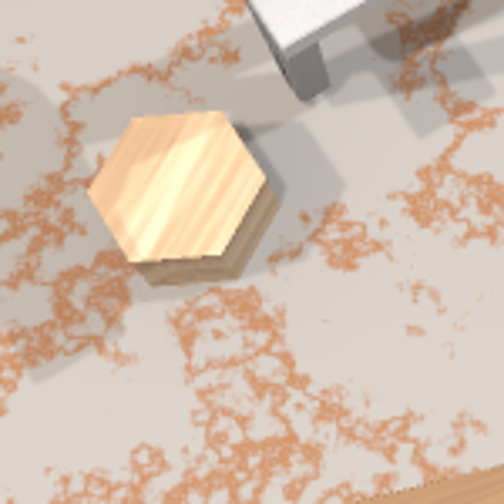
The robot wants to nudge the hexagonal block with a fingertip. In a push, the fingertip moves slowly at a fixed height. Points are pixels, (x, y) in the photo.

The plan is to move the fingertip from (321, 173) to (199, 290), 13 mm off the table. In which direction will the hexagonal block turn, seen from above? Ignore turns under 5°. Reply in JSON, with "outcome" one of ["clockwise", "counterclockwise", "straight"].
{"outcome": "clockwise"}
